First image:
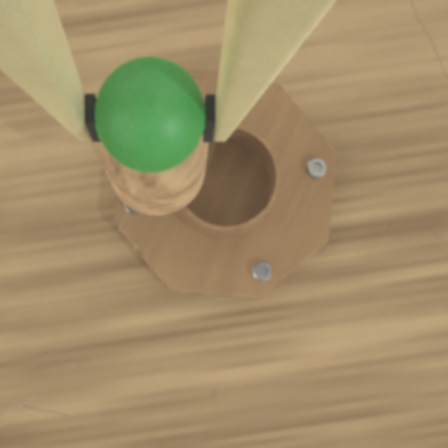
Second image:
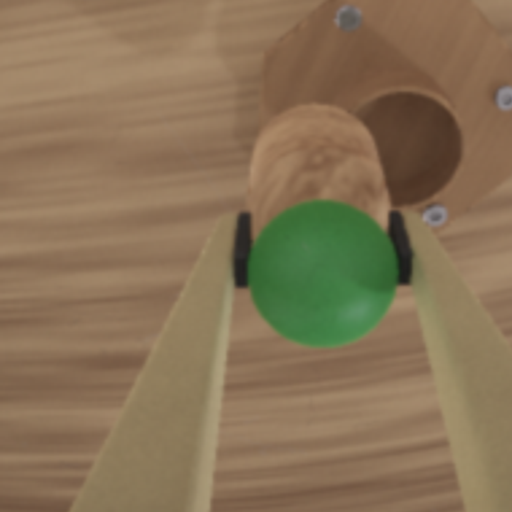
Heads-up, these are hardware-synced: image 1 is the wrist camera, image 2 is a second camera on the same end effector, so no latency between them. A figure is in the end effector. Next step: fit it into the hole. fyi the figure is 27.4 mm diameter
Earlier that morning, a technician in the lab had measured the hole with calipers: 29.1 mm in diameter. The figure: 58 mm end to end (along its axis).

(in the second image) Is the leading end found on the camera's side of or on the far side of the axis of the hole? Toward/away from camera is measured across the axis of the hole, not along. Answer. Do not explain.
Camera's side
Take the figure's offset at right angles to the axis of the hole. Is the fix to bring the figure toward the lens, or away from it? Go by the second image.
Away from the lens, 5 mm.
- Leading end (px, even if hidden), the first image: (156, 167)
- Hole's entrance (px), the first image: (226, 176)
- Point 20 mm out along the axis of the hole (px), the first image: (231, 159)
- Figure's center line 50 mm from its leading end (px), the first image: (149, 110)
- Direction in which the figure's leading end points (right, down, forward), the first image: [0.02, 0.01, 1.00]
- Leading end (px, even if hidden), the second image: (314, 162)
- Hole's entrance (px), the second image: (401, 151)
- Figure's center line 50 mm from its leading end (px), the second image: (323, 286)
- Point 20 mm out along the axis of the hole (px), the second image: (414, 188)
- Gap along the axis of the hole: 7 mm
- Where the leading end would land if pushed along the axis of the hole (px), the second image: (313, 149)
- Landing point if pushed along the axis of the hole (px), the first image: (157, 173)
